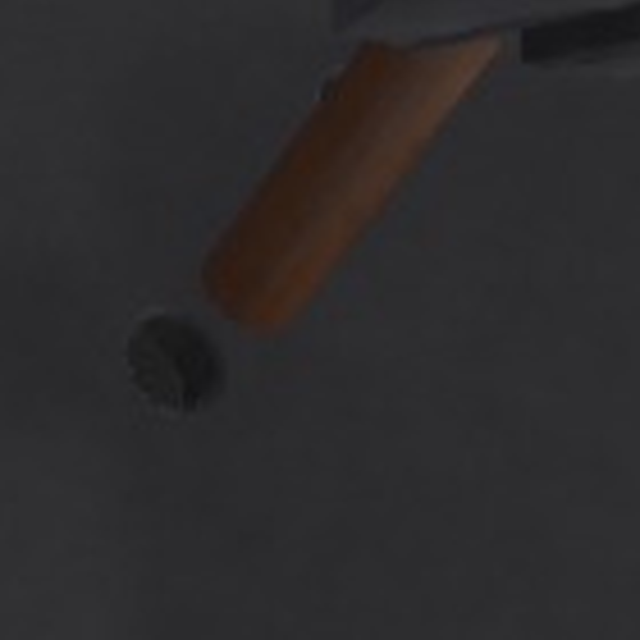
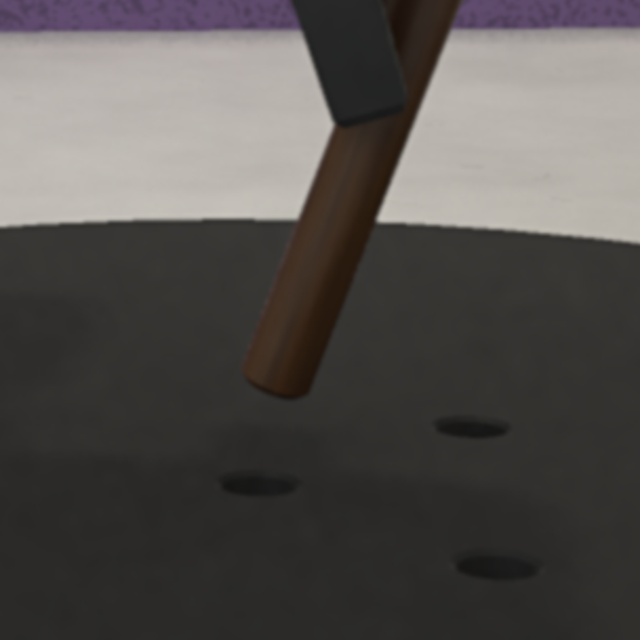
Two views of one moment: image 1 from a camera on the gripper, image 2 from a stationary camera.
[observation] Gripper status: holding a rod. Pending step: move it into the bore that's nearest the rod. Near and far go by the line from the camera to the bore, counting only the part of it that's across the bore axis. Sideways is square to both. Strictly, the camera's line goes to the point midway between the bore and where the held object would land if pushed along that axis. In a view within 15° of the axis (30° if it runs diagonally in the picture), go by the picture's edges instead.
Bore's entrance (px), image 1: [175, 360]
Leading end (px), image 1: [240, 297]
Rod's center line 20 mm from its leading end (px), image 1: [395, 90]
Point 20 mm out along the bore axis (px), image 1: [334, 252]
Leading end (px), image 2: [272, 387]
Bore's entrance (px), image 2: [258, 483]
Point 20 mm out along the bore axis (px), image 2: [263, 273]
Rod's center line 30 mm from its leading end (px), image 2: [388, 88]
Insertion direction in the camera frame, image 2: [-0.02, 0.98, 0.22]
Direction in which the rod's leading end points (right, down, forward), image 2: [-0.34, 0.90, 0.27]
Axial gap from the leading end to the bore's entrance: 9.2 mm
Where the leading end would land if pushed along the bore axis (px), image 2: [270, 483]
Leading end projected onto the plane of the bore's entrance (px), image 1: [171, 345]
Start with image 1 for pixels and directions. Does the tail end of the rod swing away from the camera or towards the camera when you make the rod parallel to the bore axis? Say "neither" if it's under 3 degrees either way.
Towards
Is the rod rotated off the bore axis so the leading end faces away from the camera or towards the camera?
Towards
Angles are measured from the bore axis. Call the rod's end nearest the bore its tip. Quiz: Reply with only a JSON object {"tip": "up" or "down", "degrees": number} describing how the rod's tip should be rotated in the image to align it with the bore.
{"tip": "up", "degrees": 15}
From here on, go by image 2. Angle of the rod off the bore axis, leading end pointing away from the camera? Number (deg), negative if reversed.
3
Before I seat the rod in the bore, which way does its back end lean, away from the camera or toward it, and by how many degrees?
Toward the camera, by 3 degrees.
